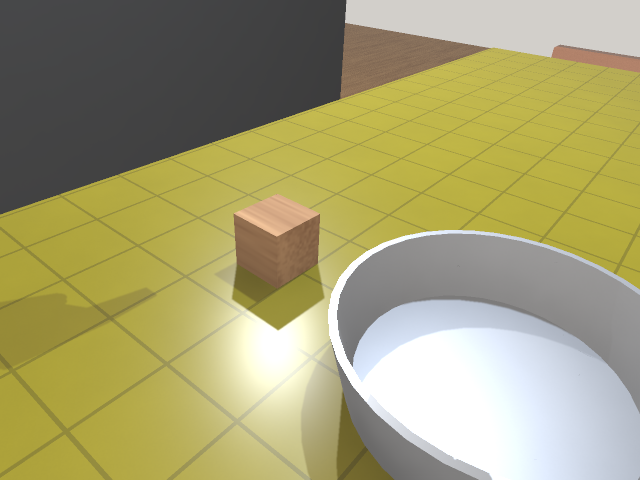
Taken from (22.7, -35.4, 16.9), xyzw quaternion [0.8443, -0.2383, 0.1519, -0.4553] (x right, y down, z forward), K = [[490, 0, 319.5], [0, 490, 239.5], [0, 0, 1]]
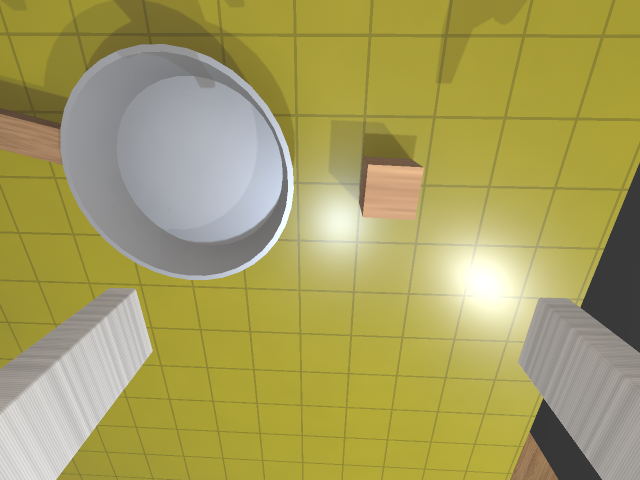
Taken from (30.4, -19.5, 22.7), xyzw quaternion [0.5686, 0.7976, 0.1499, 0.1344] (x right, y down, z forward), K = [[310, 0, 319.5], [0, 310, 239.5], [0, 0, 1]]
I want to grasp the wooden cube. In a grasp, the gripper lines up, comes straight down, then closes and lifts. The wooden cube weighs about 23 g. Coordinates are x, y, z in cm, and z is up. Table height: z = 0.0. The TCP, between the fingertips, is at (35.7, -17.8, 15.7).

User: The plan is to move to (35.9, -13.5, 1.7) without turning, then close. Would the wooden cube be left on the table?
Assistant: No.

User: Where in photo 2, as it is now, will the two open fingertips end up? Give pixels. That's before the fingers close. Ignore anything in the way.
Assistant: (313, 216) and (465, 218)

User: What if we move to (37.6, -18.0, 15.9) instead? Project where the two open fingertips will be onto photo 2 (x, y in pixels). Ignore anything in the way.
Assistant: (127, 370) and (485, 382)

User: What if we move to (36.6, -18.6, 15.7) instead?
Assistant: (114, 336) and (484, 346)

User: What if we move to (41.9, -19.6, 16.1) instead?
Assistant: (65, 453) and (376, 467)
